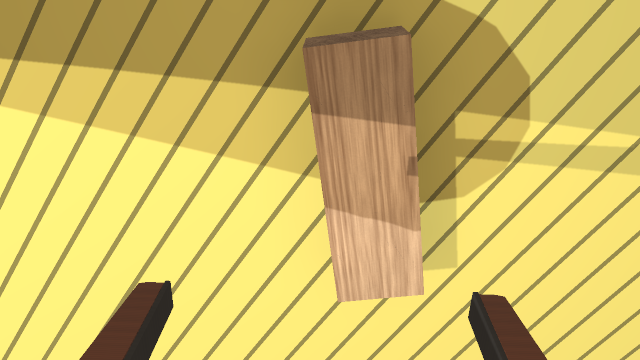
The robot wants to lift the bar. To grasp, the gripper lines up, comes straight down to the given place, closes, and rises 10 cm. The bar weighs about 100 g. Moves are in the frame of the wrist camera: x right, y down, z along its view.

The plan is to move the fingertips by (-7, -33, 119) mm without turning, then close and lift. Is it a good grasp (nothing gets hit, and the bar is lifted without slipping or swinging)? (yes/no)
no

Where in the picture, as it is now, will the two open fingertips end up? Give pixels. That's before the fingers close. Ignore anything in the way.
(230, 172) and (383, 177)

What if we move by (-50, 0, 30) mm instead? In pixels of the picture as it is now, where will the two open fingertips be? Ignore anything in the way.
(44, 271) and (284, 280)

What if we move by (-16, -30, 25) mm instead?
(146, 179) and (394, 188)

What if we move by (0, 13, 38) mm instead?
(207, 303) and (434, 312)
